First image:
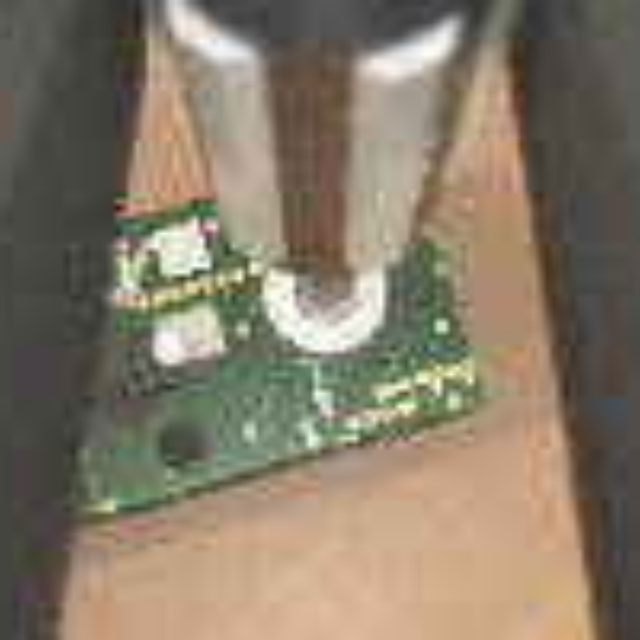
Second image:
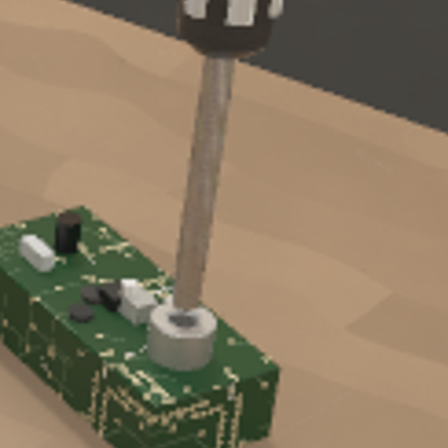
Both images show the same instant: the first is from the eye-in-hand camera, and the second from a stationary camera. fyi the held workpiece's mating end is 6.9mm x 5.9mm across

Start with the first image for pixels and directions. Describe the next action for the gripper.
It's lined up and straight, so slide it straight in.
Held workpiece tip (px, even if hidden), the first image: (326,288)
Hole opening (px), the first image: (325,292)
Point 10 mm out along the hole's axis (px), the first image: (325,279)
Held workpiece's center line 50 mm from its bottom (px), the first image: (326,207)
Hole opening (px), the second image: (183,318)
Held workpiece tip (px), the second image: (185,305)
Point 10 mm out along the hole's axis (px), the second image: (188,281)
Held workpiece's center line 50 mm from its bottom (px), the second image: (212,112)
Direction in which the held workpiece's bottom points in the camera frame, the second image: [-0.04, 0.83, 0.55]
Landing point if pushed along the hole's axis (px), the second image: (183,318)
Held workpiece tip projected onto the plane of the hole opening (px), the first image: (326,292)
